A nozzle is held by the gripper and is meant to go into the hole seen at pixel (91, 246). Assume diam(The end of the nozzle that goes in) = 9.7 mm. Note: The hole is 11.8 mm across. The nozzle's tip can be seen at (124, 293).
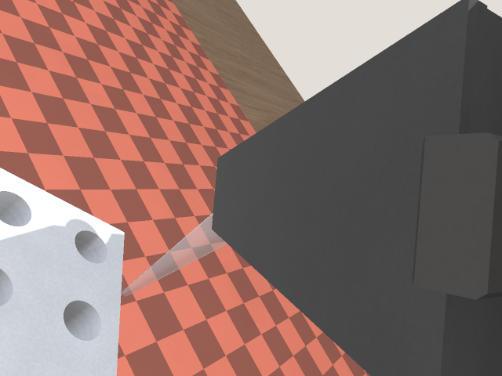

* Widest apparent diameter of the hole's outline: 38 px
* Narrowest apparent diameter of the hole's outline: 26 px
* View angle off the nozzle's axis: 47.1°
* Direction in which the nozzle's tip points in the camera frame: [-0.75, 0.52, 0.41]
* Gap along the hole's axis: 1.6 mm
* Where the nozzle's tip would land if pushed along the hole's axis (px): (121, 295)
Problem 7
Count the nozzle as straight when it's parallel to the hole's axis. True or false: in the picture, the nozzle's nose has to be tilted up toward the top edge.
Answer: False
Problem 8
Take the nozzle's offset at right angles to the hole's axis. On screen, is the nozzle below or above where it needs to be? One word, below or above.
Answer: below
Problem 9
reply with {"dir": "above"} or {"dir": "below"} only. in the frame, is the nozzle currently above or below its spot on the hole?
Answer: {"dir": "below"}
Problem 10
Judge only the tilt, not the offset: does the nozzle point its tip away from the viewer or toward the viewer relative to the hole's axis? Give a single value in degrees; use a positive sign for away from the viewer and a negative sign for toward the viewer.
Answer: 2.3
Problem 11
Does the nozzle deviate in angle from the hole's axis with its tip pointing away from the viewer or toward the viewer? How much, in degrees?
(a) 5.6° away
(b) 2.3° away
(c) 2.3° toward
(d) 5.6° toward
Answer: b
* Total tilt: 3.3°
